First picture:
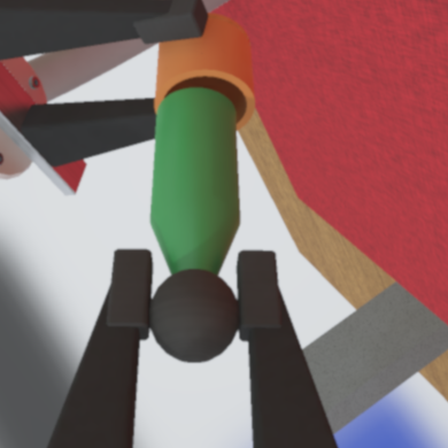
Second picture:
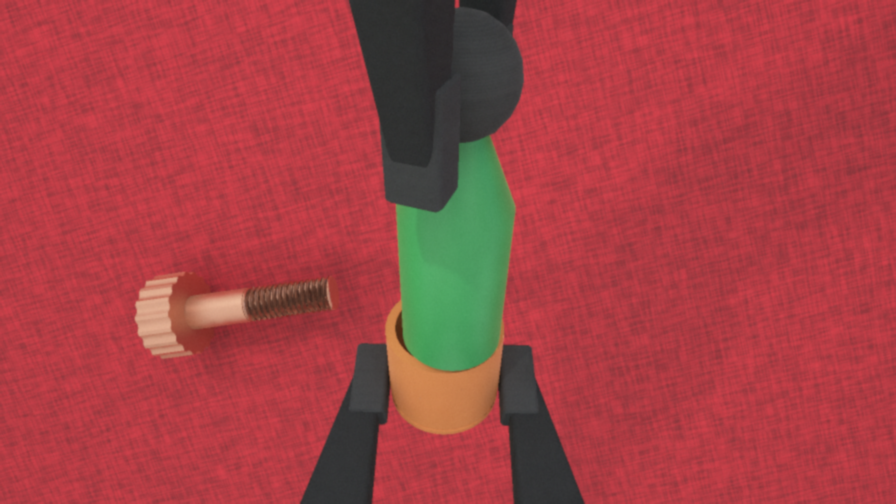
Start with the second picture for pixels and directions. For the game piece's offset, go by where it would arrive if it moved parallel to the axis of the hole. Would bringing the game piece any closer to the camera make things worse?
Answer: Yes
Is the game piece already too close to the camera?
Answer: Yes
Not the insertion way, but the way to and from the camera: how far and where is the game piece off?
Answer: 3 mm too close to the camera
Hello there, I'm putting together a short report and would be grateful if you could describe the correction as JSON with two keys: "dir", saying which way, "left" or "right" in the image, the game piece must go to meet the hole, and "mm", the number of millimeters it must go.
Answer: {"dir": "left", "mm": 2}
